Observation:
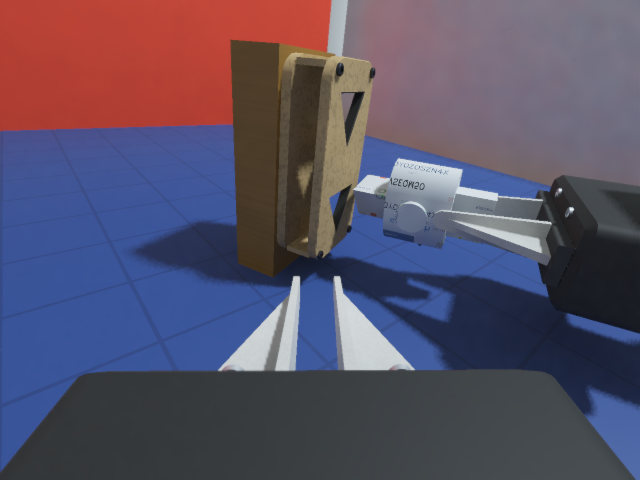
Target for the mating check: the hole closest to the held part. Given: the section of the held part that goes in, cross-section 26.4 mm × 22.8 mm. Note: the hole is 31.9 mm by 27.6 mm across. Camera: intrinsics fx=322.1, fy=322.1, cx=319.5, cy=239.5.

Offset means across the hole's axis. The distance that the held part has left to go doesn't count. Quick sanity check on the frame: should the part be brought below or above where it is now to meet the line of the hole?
Below
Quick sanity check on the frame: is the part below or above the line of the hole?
Above
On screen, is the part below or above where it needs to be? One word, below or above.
above
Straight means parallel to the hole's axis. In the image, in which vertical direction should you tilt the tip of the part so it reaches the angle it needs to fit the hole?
Up
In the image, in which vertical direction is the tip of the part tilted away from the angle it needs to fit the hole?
Down
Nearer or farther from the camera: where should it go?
nearer
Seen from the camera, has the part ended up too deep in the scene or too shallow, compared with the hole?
Too deep
